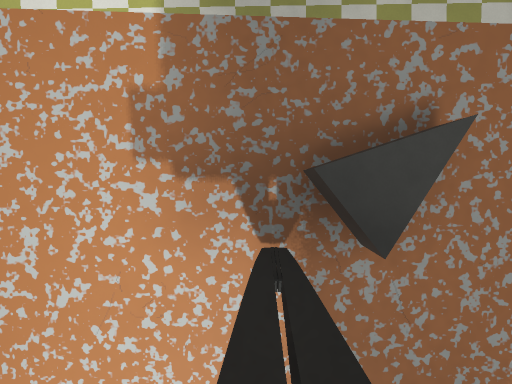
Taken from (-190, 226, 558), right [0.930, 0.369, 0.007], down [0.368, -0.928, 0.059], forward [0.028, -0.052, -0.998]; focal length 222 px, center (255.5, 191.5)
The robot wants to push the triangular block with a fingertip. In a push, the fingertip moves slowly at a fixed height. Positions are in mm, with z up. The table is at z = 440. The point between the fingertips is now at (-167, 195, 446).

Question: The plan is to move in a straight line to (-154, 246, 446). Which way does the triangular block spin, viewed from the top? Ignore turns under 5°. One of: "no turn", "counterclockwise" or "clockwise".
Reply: clockwise
